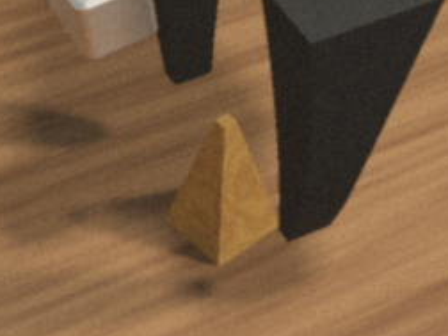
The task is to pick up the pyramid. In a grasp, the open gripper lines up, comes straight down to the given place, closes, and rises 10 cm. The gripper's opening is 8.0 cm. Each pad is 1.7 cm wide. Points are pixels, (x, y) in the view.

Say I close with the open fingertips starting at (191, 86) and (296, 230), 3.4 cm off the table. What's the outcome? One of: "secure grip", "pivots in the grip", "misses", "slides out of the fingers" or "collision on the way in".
secure grip
